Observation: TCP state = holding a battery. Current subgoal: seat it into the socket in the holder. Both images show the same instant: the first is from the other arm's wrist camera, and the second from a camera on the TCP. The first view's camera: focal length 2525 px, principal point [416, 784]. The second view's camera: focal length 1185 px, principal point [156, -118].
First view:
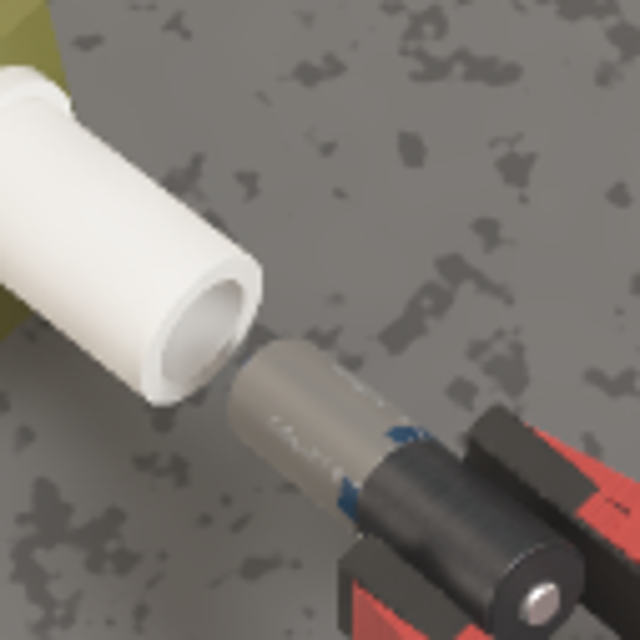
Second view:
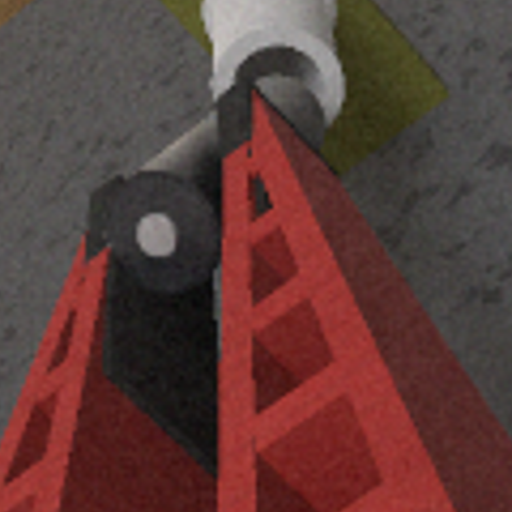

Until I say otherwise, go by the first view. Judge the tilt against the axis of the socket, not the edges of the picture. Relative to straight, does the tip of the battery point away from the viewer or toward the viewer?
away
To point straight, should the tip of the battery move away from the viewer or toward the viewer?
toward
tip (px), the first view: [275, 390]
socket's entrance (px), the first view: [202, 331]
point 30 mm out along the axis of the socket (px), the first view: [386, 476]
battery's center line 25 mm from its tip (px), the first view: [399, 490]
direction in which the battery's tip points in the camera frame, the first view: [-0.60, -0.54, 0.59]
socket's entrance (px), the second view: [277, 88]
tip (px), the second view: [280, 121]
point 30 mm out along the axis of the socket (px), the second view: [287, 177]
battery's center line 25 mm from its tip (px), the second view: [229, 169]
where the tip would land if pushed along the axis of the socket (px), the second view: [276, 88]
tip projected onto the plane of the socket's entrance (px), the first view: [201, 332]
